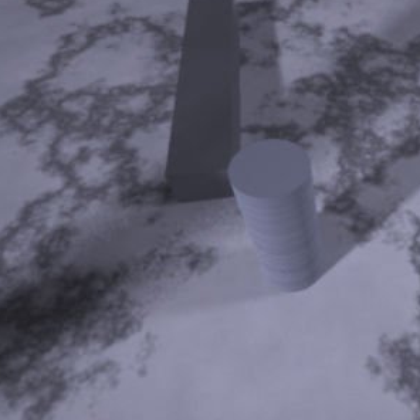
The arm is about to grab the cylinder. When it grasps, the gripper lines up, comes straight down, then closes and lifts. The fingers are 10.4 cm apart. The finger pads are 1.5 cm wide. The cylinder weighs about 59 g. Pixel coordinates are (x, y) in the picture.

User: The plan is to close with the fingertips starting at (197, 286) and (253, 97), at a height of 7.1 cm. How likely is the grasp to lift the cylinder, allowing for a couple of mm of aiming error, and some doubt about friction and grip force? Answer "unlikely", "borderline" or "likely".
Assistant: borderline
